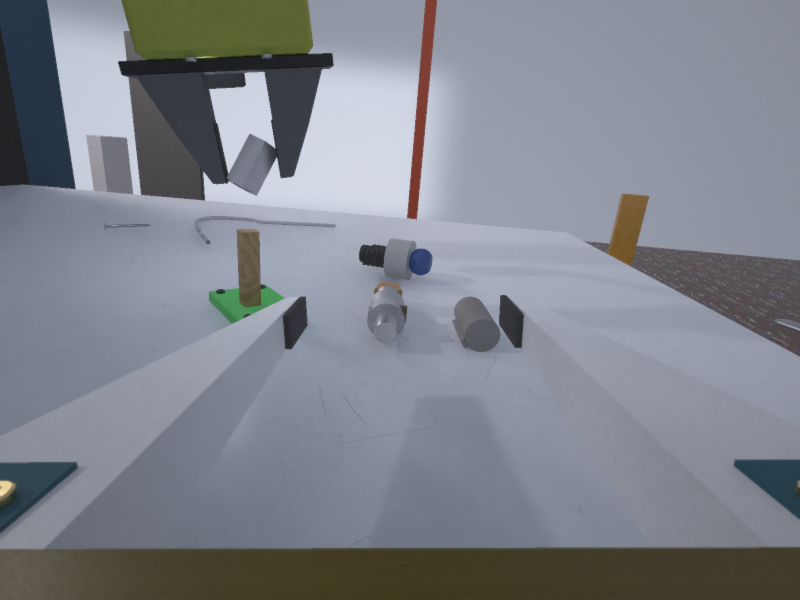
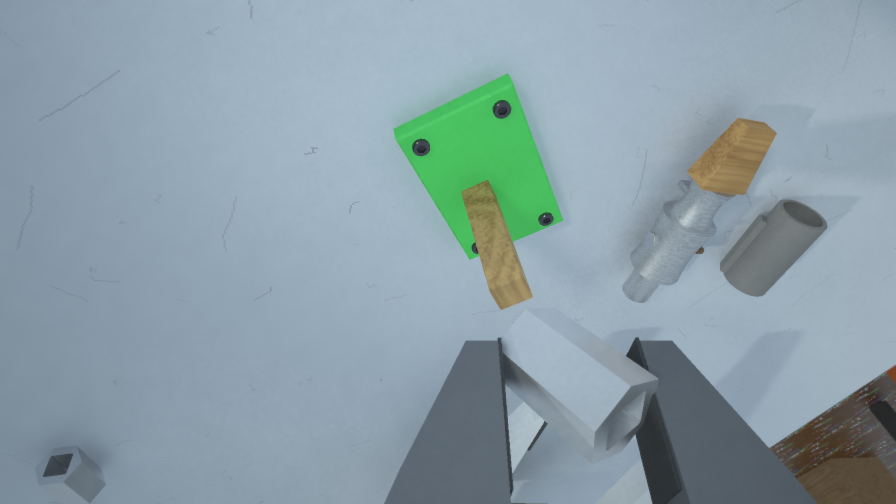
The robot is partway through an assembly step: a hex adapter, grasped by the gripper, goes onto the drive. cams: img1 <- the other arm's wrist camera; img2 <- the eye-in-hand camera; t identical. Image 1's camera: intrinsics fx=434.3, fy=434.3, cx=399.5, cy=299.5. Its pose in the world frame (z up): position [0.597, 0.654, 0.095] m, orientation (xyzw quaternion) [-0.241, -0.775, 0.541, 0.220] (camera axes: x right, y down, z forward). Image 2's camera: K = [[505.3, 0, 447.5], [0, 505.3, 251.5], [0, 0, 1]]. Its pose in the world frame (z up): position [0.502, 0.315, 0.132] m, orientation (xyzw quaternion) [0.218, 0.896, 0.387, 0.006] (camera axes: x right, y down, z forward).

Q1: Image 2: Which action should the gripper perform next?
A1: Swing the hex adapter's tail end 29° left and 4° away from the camera, pivoting on its leading end. Turn it 21° counterclockwise, as seen from its tail end. Move the hex adapter 10 mm away from the camera. Then guide it straight on.
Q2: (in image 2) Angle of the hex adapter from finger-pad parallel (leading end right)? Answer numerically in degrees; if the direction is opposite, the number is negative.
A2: -35
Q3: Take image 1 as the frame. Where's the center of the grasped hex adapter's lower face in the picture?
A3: [241, 187]
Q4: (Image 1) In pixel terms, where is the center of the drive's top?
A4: [248, 230]
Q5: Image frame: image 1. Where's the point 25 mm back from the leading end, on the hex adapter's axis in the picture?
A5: [262, 146]
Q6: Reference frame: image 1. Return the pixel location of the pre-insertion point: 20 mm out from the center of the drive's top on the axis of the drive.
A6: [246, 192]
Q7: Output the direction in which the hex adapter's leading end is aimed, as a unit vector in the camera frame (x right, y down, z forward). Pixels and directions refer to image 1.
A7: [-0.45, 0.89, -0.01]
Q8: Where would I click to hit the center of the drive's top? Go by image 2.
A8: [511, 294]
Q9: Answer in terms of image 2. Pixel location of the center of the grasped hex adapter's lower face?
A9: [525, 341]
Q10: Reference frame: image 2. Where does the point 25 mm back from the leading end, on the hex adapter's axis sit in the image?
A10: [618, 415]
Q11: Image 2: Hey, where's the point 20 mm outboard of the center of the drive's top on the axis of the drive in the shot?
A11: [532, 358]
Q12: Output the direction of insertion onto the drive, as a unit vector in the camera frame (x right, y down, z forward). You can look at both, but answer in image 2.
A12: [-0.16, -0.70, 0.70]
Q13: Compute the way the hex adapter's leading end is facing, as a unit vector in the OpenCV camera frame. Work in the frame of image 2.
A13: [-0.58, -0.42, 0.70]
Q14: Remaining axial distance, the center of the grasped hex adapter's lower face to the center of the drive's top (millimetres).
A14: 22 mm
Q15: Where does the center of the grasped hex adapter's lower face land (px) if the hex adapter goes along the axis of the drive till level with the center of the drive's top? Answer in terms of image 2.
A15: [502, 270]
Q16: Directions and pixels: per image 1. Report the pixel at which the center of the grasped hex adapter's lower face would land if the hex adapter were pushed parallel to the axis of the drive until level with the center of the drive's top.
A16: [243, 227]
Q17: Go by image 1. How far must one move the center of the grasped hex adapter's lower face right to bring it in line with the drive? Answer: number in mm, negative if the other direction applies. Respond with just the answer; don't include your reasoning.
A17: 2
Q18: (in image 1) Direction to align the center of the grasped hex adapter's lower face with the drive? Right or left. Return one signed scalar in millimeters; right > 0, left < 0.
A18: 2
